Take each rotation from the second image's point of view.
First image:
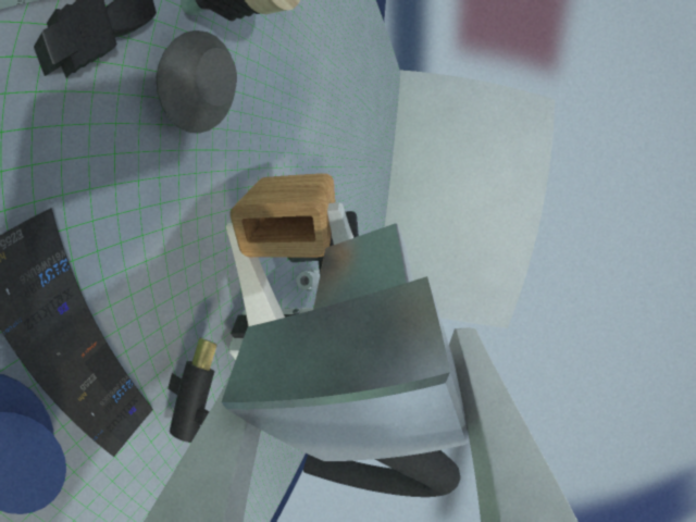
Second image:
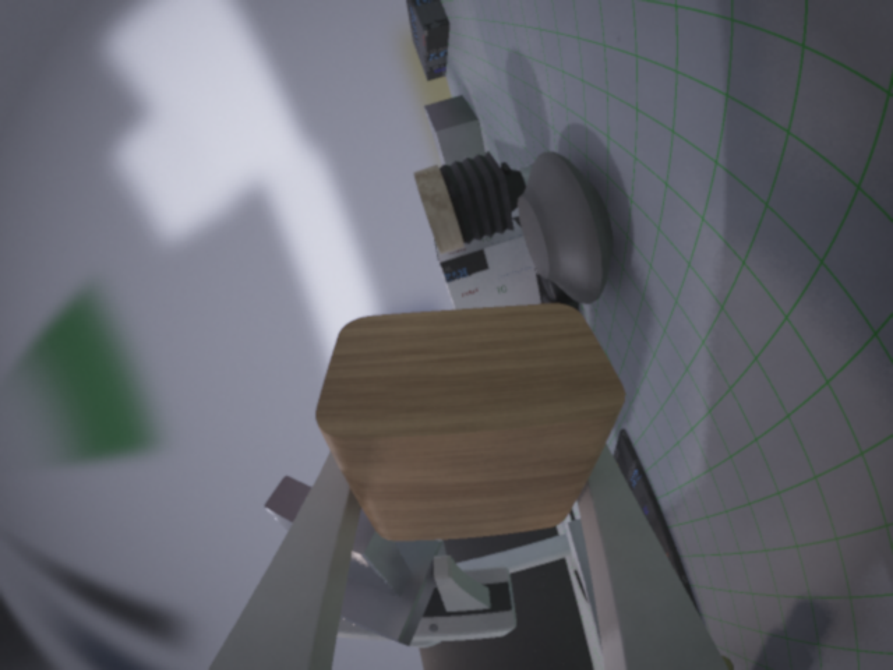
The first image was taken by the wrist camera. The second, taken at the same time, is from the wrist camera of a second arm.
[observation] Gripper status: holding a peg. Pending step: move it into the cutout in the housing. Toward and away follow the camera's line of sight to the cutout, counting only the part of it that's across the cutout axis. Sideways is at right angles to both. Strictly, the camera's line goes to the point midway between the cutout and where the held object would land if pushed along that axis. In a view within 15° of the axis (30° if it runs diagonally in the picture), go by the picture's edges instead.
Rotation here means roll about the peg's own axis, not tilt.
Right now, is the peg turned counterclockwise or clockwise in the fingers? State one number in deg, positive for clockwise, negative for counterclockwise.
22
